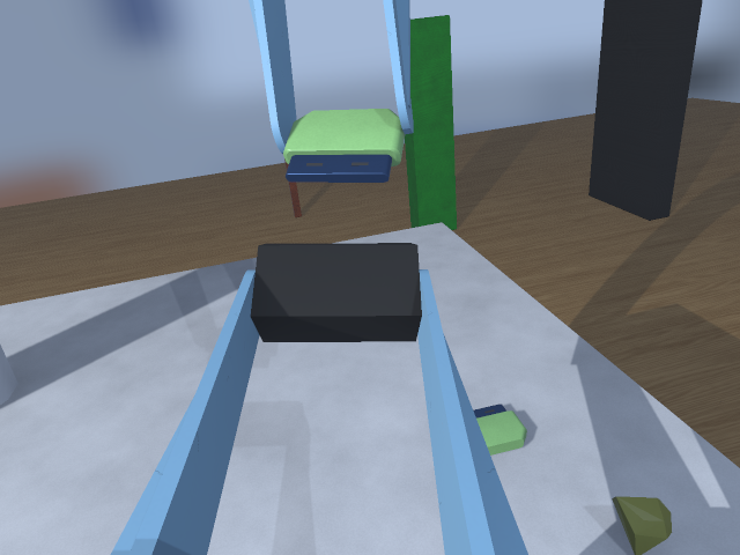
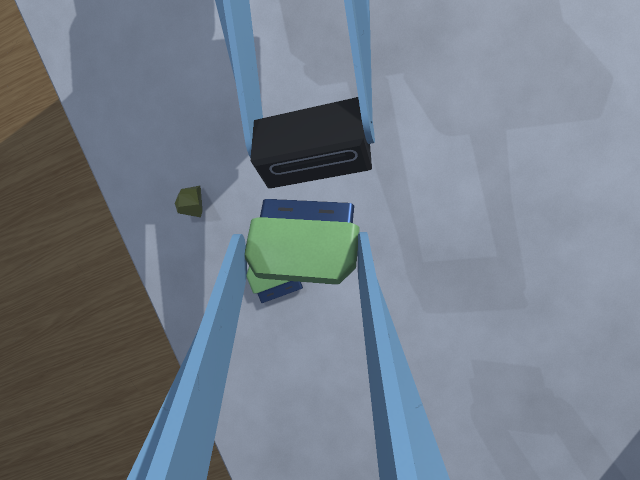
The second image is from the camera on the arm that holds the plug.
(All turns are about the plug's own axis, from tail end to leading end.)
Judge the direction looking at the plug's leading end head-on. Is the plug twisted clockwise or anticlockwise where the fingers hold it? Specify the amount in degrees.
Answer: 5.9° clockwise

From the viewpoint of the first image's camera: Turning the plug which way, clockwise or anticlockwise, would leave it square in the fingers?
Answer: Anticlockwise
